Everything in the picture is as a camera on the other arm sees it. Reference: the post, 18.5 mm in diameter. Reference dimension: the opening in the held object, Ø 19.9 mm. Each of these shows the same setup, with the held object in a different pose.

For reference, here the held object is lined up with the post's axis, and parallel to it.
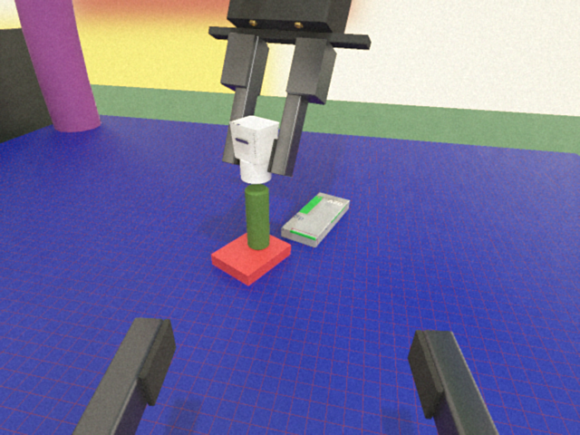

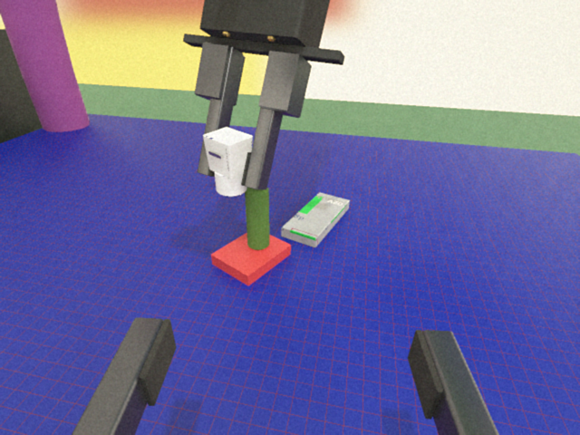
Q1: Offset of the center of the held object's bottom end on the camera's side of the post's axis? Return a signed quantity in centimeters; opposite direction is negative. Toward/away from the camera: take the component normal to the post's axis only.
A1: 0.14
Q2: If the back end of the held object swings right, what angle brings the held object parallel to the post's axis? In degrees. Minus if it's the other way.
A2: 0

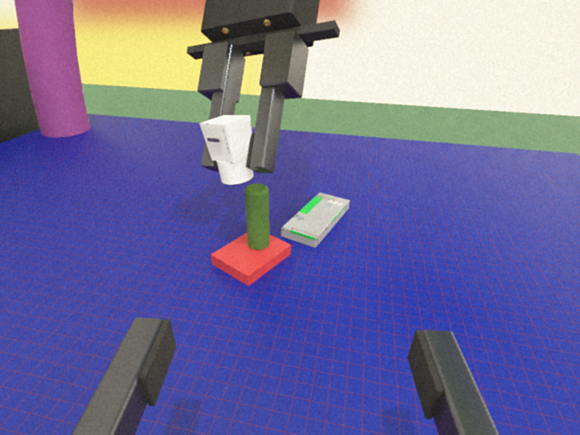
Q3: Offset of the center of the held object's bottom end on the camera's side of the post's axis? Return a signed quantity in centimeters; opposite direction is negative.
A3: 1.17
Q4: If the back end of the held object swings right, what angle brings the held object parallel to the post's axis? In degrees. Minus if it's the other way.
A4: 8

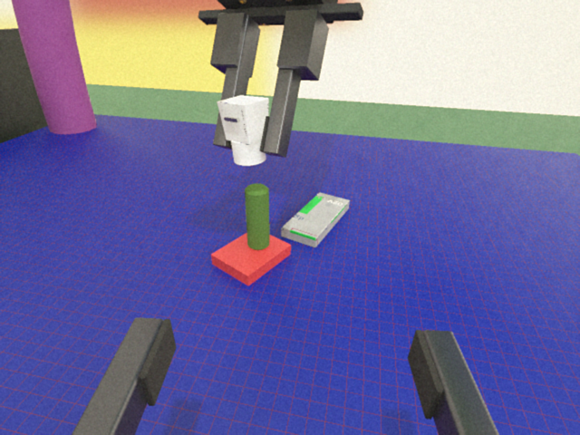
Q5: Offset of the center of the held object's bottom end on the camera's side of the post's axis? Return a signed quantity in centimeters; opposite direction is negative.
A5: 0.46
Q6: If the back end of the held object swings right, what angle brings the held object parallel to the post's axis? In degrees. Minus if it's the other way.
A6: 4

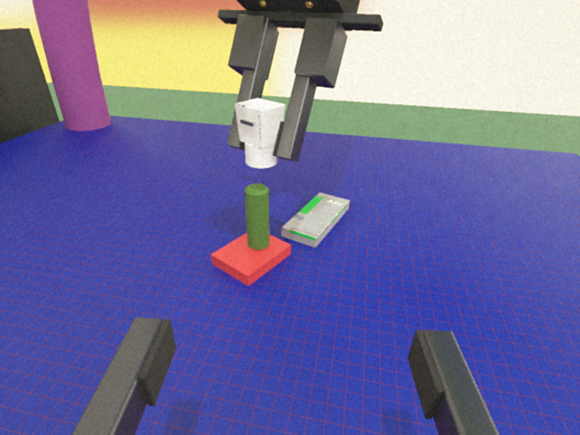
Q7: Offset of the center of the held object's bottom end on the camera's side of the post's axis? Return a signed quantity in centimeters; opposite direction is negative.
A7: 0.10
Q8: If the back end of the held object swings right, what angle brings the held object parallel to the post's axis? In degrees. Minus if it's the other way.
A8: 0
